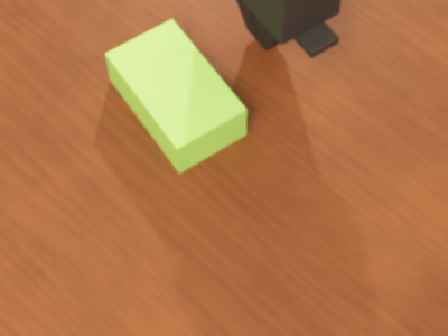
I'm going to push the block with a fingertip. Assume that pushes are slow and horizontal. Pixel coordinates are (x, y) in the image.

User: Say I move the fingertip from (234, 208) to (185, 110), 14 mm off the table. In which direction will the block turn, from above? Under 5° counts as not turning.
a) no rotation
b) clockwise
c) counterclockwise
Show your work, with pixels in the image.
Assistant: In the image, it goes mostly up.
The center of mass is at (175, 94).
The push's line passes through the center of mass.
Pushing up, through the center of mass, slides it with almost no turn.
Answer: a
